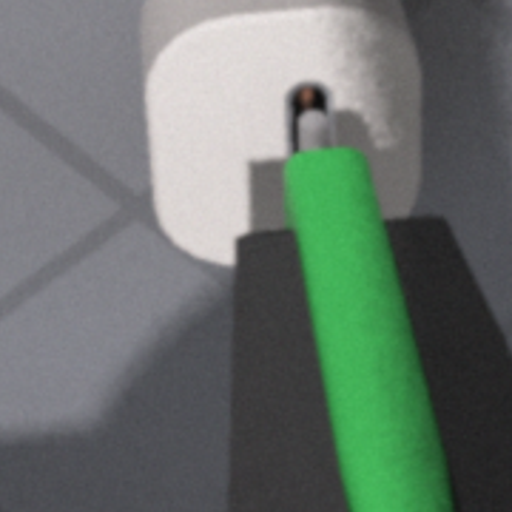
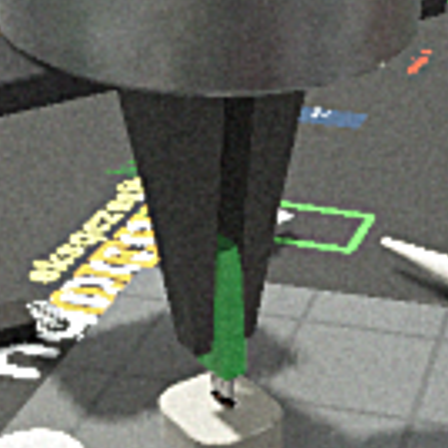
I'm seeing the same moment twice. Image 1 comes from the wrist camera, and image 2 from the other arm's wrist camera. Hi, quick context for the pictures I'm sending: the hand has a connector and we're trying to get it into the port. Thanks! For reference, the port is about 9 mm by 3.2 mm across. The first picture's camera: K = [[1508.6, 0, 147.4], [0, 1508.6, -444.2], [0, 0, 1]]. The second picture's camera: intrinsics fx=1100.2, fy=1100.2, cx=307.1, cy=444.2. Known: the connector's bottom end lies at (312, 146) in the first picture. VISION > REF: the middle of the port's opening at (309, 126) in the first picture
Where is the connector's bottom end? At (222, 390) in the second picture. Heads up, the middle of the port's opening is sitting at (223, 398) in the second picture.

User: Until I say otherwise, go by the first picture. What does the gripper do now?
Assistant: It's lined up and straight, so push it straight in.
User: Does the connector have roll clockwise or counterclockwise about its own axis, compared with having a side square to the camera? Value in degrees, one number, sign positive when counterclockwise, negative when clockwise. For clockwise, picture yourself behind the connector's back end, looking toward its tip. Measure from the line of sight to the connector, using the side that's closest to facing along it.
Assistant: -7.9
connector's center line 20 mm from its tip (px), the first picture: (355, 345)
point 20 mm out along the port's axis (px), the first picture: (351, 319)
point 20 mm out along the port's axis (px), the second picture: (219, 326)
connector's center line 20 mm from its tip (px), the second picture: (218, 317)
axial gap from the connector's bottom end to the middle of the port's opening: 2 mm
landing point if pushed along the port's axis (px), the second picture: (223, 398)
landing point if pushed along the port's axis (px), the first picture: (308, 126)
